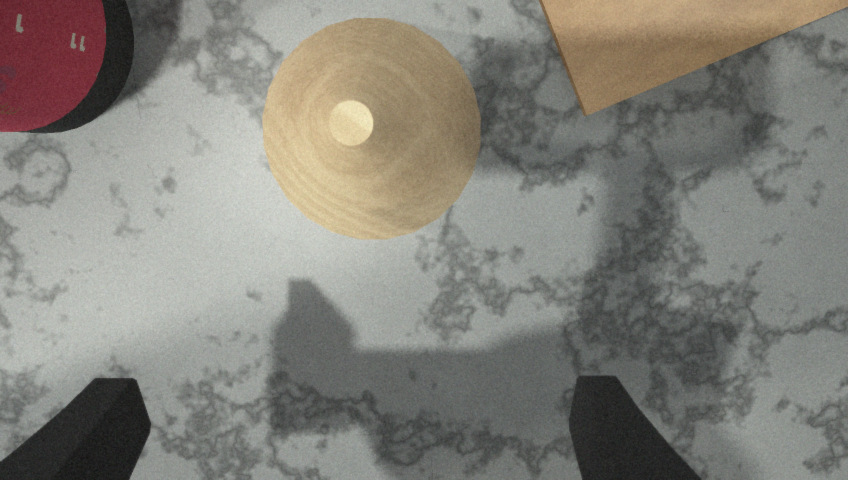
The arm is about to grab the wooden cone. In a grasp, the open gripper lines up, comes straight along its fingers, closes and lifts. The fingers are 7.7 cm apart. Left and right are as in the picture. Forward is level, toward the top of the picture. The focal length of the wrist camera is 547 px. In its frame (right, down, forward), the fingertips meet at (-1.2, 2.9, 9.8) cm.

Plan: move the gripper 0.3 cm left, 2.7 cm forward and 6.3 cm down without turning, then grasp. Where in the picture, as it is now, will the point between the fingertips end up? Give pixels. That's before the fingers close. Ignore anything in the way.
(368, 212)

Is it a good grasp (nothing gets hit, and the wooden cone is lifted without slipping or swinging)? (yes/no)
no
